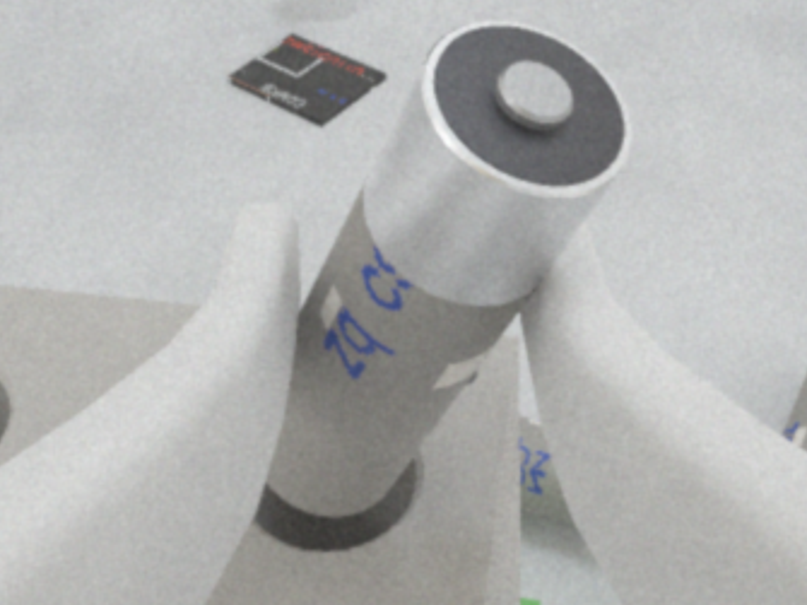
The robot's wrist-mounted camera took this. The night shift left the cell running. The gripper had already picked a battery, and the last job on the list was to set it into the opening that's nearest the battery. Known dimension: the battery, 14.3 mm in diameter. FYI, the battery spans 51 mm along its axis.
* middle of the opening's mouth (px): [328, 471]
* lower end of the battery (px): [323, 441]
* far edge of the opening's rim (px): [320, 404]
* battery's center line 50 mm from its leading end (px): [530, 101]
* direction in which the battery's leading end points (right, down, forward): [-0.24, 0.64, 0.73]
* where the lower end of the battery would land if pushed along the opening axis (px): [328, 477]
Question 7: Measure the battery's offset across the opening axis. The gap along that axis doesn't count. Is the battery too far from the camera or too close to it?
Too close to the camera, by 1 mm.
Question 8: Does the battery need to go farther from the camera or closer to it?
Farther from the camera, by 1 mm.
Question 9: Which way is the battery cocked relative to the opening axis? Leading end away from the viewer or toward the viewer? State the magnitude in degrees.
away, 17 degrees
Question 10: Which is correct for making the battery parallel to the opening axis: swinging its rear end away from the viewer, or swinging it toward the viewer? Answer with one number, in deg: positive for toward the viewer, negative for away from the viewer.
-17
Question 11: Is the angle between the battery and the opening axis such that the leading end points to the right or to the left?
left
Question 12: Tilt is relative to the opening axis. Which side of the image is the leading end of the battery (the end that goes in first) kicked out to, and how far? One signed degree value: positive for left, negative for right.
18°
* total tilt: 25 degrees
